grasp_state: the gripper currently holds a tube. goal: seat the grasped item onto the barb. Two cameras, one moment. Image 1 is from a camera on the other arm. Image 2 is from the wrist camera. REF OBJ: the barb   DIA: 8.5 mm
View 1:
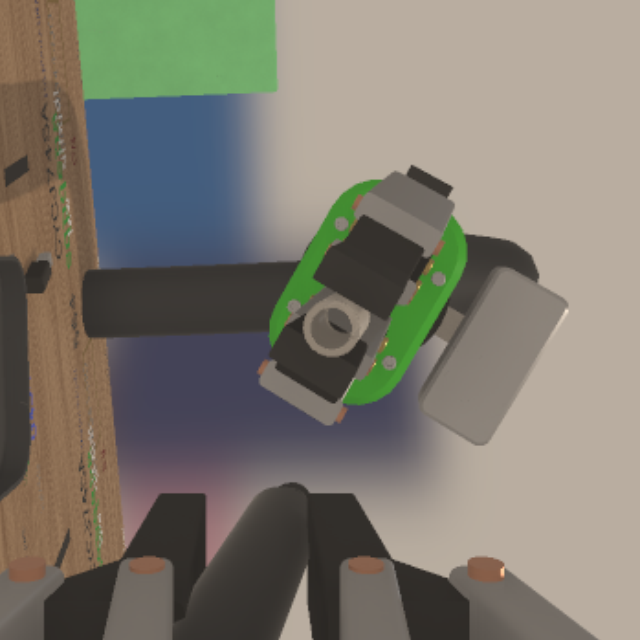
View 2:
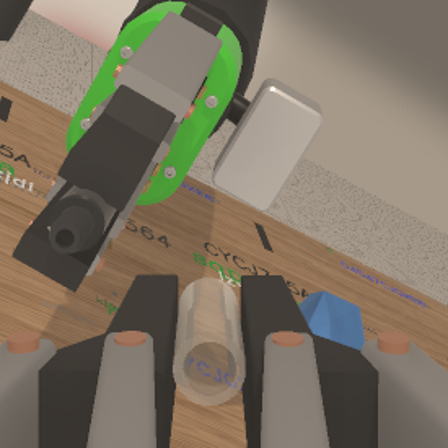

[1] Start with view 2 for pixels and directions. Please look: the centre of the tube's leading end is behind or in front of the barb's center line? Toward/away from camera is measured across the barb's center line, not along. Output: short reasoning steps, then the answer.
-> View 2: leading end at (208, 306), barb at (64, 238)
View 1: leading end at (331, 328), barb at (294, 498)
Let g be the gap along the axis, d the offset away from view 2's camera, and s the offset to the right in view 2
s ≈ 33.7 mm
In view 2 it looks -6.2 mm out along the axis: 0.29 g + 0.9 d - 0.32 s = -6.2
In view 1 it looks 34.4 mm out along the axis: 0.33 g - 0.24 d + 0.91 s = 34.4
Solving: g = 12.2 mm, d = 1.2 mm
Answer: behind

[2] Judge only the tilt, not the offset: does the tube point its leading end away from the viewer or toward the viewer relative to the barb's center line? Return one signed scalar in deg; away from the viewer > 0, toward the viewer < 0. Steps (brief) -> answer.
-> Leading end at (208, 306)
30 mm back along its center line: (209, 366)
If it were straight, that would be at (209, 366)
The difference has a component of 0.0 px away from the viewer
At about 6.0 px/mm, that's 0.0 / 6.0 = 0.0 mm
Its tail end leans asin(0.0 / 30) = 0° that way
Answer: 0
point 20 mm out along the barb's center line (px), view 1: (308, 472)
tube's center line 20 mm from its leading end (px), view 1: (340, 319)
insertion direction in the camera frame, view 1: [-0.20, 0.00, -0.98]
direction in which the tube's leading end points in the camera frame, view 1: [-0.20, 0.00, -0.98]
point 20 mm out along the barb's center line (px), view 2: (46, 263)
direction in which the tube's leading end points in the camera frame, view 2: [-0.02, 0.01, 1.00]
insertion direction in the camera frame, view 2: [-0.02, 0.01, 1.00]
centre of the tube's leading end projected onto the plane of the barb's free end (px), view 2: (208, 289)
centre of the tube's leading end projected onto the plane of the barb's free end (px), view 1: (324, 334)
